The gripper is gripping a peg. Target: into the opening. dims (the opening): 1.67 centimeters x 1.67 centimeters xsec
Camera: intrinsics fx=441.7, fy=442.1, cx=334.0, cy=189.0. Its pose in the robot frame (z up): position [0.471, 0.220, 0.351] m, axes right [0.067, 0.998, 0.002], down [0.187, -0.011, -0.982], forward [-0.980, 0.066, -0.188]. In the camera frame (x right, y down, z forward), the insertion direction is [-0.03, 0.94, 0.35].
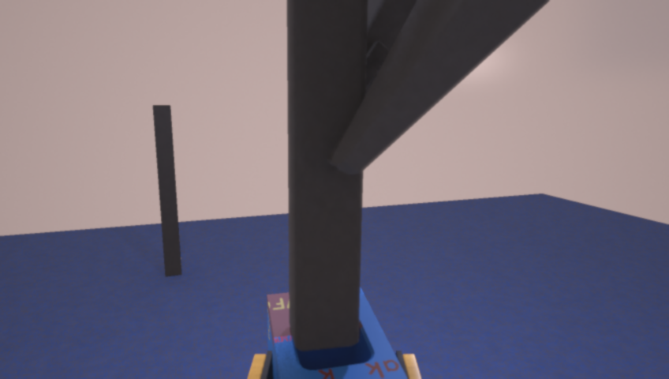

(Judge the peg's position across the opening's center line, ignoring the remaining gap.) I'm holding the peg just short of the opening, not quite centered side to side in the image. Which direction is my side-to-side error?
Leftward.
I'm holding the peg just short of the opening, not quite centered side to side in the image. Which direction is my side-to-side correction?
Rightward.
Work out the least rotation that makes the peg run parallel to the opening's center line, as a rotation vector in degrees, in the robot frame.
[-1, 9, 0]
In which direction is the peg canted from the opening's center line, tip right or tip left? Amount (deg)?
right, 1.1 degrees
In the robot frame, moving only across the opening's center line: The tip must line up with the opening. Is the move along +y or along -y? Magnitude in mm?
+y, 1.9 mm
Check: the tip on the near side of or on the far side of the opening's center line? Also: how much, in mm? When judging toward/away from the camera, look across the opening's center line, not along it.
far side, 0.5 mm
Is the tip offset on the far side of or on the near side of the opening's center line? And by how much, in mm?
far side, 0.5 mm
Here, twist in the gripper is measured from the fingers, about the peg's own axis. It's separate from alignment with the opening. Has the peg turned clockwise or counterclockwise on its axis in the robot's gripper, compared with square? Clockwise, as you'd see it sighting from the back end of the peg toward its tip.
clockwise
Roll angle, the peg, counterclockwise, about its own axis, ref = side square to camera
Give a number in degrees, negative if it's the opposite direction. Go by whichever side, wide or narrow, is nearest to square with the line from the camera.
11.2
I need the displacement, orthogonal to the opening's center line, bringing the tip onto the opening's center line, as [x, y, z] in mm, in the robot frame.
[0.6, 1.9, -0.1]
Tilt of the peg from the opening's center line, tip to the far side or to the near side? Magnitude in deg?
near side, 9.0 degrees
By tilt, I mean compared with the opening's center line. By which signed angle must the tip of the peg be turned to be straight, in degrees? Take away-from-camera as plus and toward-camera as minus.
+9.0°
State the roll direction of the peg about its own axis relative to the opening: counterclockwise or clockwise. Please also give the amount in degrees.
clockwise, 1.1 degrees
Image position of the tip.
(322, 333)
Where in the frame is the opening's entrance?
(330, 339)
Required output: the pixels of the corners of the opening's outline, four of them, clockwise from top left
(290, 321), (354, 314), (375, 359), (301, 369)
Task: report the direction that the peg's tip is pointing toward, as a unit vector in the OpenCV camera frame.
[-0.01, 0.98, 0.20]
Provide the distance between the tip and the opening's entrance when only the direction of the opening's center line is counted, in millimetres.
1.2 mm
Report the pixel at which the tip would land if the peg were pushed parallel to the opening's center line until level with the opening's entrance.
(322, 337)
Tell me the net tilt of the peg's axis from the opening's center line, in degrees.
9.0 degrees
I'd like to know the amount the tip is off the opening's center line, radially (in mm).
2.0 mm
